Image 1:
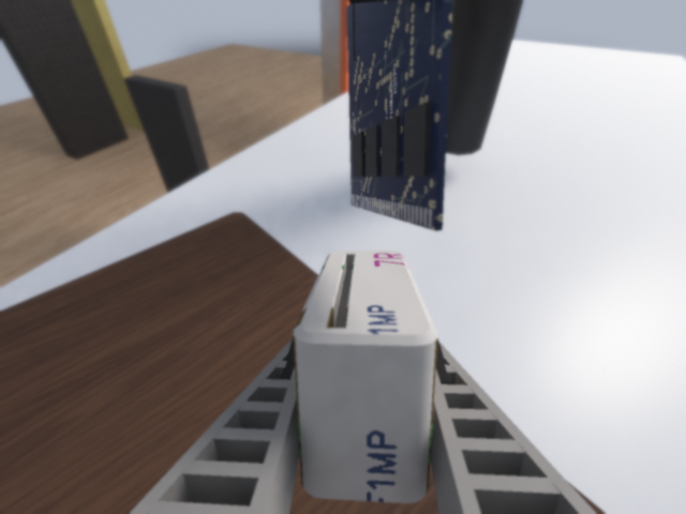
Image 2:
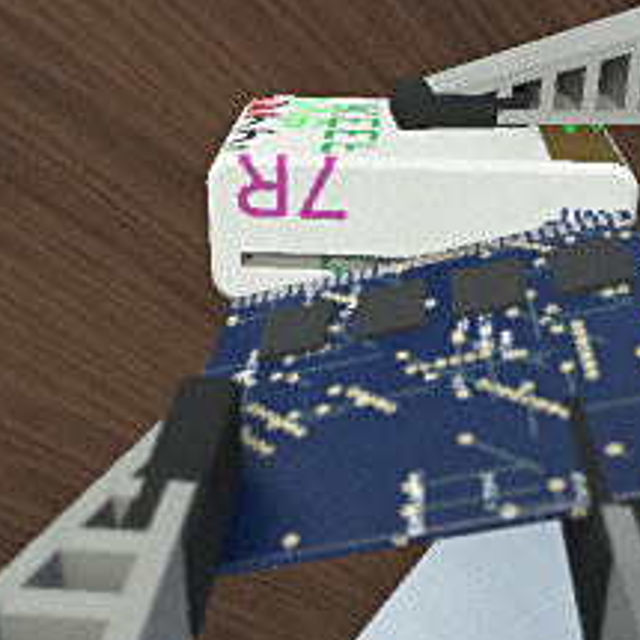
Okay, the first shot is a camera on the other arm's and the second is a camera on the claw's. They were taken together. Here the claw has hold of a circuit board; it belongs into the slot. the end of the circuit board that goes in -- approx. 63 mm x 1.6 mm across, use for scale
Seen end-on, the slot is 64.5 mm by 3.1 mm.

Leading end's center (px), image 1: [382, 214]
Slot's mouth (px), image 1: [345, 278]
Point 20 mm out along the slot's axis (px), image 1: [344, 208]
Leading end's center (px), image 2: [423, 258]
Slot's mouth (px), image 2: [421, 267]
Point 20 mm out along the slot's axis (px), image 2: [422, 321]
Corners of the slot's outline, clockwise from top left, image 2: [240, 253], [606, 265], [605, 281], [241, 268]
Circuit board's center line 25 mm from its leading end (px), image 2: [424, 342]
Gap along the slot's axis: 18.4 mm
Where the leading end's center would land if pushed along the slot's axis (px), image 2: [422, 213]
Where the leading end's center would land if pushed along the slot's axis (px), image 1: [381, 278]
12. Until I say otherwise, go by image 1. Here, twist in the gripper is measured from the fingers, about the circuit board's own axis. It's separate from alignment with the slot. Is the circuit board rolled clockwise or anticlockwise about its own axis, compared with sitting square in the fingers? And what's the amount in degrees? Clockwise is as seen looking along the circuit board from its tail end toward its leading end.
17 deg anticlockwise
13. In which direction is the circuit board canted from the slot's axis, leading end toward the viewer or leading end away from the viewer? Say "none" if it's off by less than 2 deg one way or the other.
none
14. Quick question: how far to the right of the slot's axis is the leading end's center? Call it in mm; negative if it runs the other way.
10.3
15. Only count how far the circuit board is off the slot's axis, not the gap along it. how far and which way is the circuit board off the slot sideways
10.3 mm right
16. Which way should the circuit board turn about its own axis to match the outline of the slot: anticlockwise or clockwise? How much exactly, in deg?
17 deg clockwise
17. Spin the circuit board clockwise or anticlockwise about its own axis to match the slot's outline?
Clockwise
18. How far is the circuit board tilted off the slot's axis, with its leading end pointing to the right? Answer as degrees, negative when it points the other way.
1
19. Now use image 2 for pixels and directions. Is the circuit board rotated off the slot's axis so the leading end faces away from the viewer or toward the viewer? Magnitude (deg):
1 deg toward
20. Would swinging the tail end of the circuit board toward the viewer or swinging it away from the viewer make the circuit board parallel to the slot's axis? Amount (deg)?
1 deg toward
